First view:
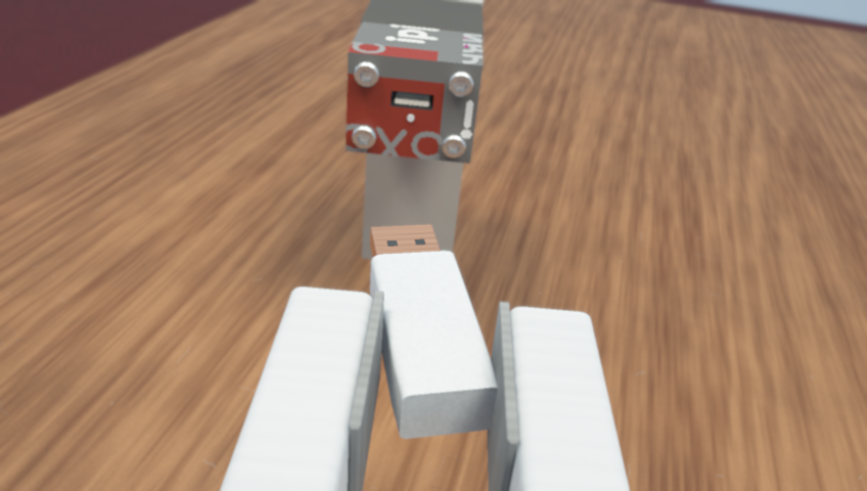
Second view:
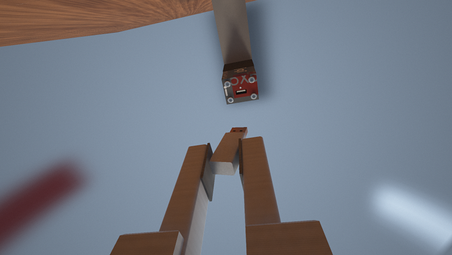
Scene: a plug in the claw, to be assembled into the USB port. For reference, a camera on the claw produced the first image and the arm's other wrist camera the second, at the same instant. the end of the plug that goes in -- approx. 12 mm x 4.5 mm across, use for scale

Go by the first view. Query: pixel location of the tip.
(400, 234)
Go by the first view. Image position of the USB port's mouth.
(412, 100)
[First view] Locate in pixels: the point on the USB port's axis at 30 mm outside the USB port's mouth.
(403, 144)
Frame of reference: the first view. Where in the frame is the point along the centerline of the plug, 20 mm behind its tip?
(419, 302)
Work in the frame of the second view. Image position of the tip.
(239, 129)
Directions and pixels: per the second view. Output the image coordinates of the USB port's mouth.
(241, 92)
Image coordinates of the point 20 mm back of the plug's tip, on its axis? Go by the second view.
(233, 144)
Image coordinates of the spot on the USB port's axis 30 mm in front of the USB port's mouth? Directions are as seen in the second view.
(241, 103)
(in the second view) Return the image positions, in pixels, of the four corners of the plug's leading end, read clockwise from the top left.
(232, 127), (247, 126), (247, 132), (233, 132)
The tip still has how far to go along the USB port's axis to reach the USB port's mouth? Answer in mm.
74.8 mm
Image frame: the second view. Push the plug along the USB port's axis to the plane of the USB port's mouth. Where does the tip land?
(238, 93)
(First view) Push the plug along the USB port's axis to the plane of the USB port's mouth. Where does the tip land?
(422, 97)
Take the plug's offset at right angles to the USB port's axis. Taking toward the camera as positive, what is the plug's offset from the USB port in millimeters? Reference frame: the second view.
-1.5 mm
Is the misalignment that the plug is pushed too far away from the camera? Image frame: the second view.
Yes
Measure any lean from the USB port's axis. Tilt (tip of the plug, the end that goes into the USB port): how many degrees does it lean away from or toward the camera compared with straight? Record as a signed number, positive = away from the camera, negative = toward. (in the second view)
3°
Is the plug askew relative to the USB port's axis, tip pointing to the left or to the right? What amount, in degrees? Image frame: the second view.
15° right
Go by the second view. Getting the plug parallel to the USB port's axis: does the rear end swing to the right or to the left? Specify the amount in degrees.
15° right
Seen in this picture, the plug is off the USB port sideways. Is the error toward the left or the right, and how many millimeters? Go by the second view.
Toward the left, 2.9 mm
